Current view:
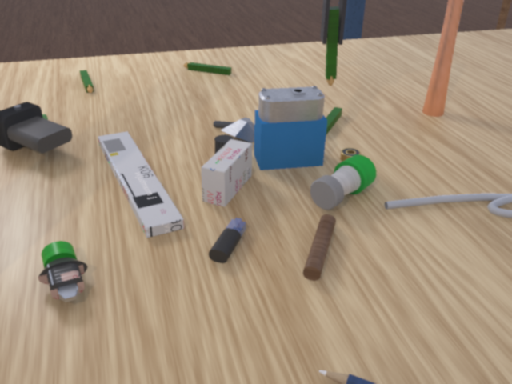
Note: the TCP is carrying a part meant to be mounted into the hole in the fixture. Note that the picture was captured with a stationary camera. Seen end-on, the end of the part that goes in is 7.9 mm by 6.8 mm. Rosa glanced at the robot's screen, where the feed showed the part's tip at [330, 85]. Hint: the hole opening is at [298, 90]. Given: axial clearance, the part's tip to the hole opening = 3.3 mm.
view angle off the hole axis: 69°
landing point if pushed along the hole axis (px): [330, 88]
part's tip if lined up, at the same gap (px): [298, 87]
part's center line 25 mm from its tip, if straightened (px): [333, 58]
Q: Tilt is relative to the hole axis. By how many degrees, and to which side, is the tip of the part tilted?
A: 3° to the right
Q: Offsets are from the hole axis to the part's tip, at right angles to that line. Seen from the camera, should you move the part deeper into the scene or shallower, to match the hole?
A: Shallower
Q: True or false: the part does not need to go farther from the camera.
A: True
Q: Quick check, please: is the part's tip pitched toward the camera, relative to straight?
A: No
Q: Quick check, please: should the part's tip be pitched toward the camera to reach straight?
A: Yes
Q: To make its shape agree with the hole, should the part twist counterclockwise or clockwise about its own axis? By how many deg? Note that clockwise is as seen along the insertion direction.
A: Can't tell exactly from this view: somewhere between 35° clockwise and 19° counterclockwise. A closer look or another angle would help.
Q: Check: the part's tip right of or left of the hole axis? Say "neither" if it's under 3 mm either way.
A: right
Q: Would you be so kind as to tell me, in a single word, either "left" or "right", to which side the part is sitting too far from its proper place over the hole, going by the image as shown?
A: right
